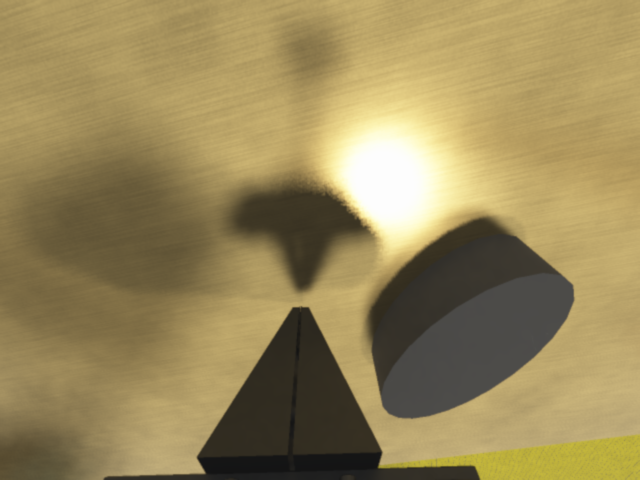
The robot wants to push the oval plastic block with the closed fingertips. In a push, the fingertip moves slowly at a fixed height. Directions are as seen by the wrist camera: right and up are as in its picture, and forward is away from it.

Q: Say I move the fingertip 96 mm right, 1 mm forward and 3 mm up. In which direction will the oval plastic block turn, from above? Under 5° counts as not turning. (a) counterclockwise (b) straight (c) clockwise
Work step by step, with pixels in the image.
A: The push goes from (301, 312) to (468, 306).
In the image, it goes mostly right.
The center of mass is at (450, 337). Projected to the push's height, it's at (446, 329).
The push's line passes above the center of mass.
Pushing right, above the center of mass, turns it clockwise.
Answer: c
